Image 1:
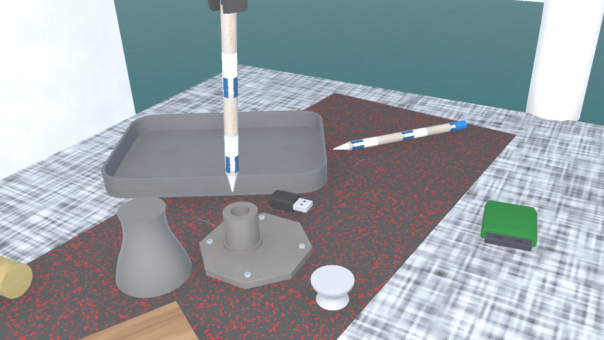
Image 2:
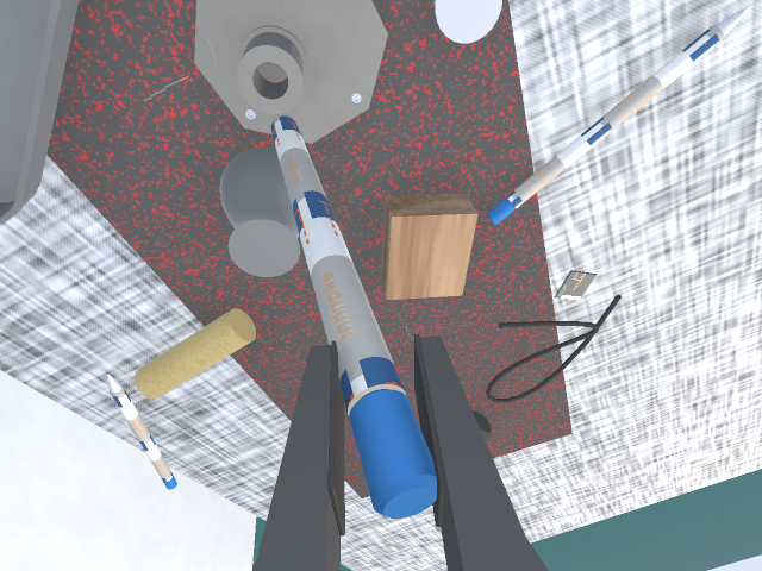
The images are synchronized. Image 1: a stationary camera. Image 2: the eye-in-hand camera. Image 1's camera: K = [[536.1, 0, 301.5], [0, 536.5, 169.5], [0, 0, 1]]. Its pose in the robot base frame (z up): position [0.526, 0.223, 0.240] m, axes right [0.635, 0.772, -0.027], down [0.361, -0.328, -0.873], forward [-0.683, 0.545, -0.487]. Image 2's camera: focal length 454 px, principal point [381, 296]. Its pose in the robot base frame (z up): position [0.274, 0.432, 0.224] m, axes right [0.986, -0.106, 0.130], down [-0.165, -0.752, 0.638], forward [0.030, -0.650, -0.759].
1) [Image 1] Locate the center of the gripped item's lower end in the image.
[232, 191]
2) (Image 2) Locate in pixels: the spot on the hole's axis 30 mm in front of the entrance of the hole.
[265, 105]
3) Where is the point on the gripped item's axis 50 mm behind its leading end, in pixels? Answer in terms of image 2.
[297, 168]
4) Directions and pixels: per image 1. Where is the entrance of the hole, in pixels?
[240, 210]
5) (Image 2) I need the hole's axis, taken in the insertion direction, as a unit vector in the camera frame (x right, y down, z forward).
[-0.13, -0.64, 0.76]
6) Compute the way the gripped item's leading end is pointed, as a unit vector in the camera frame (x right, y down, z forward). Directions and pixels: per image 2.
[-0.27, -0.61, 0.74]
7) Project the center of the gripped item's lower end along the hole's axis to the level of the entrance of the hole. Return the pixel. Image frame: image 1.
[235, 215]
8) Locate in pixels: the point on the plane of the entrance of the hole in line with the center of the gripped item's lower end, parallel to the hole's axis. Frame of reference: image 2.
[281, 95]
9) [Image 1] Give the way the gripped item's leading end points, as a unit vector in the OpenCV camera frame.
[-0.06, 0.81, 0.59]
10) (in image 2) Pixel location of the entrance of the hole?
[270, 81]
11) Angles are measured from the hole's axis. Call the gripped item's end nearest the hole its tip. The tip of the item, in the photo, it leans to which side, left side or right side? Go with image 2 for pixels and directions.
left
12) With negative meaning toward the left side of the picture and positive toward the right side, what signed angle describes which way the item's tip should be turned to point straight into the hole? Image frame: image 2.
+7.8°
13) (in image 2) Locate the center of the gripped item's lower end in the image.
[278, 112]
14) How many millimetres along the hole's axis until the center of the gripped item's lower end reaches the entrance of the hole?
20 mm
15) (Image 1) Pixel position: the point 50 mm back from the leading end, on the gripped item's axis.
[231, 128]
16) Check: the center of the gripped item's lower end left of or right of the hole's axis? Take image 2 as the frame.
Right
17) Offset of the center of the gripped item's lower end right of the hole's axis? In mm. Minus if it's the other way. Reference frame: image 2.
5
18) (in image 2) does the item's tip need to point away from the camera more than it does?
no
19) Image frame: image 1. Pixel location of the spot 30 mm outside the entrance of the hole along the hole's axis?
[236, 173]
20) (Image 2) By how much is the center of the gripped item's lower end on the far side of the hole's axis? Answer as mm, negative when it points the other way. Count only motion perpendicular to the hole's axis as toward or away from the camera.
4
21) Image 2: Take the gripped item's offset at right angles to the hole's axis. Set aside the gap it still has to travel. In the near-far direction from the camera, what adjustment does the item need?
Move it nearer the camera.
